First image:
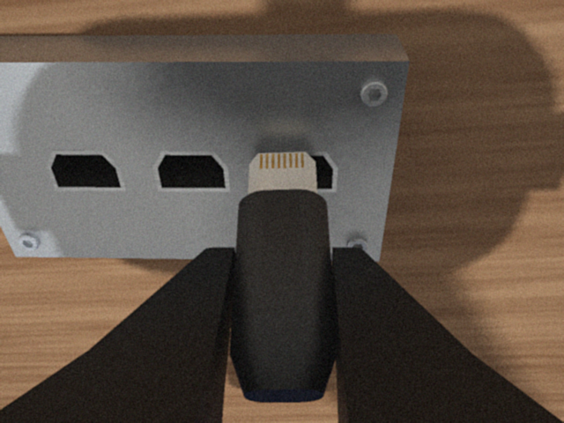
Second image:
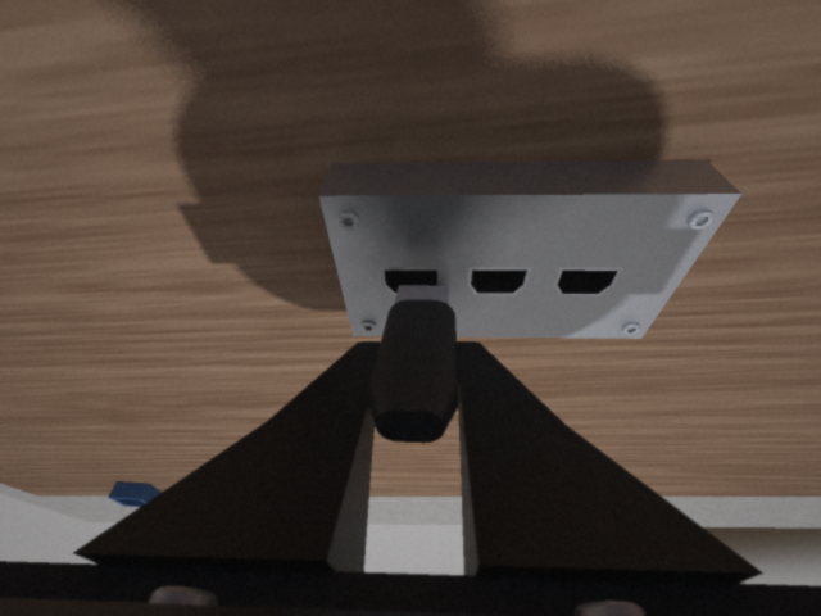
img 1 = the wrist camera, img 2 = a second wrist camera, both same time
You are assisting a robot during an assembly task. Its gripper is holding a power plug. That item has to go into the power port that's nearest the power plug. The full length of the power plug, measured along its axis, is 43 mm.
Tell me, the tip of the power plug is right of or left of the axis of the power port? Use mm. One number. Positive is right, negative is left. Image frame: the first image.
-3.4
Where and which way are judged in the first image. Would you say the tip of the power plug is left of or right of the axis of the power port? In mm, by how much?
left, 3.4 mm
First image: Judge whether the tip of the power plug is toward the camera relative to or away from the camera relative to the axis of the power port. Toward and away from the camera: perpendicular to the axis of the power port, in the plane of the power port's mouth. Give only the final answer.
toward
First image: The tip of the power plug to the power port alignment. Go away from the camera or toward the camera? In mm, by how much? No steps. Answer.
away, 3.3 mm
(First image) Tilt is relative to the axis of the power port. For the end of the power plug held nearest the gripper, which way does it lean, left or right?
right
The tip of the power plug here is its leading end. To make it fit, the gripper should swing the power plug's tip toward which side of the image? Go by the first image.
Right
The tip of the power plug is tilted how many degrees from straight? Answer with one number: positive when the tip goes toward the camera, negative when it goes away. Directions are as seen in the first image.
+16.7°
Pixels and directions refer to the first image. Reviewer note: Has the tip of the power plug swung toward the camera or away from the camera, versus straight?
The tip has swung 16.7° toward the camera.
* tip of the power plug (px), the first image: x=282, y=164
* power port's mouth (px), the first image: x=299, y=172
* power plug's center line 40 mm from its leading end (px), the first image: x=283, y=377
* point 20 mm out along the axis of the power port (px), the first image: x=298, y=238
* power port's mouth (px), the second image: x=411, y=281
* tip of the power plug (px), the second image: x=423, y=297
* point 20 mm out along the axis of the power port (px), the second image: x=407, y=344
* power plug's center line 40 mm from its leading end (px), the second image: x=411, y=414
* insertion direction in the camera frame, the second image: [0.03, -0.75, 0.67]
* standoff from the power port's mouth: 2.4 mm
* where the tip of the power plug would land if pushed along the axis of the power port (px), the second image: x=424, y=291
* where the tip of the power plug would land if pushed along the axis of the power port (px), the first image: x=282, y=157
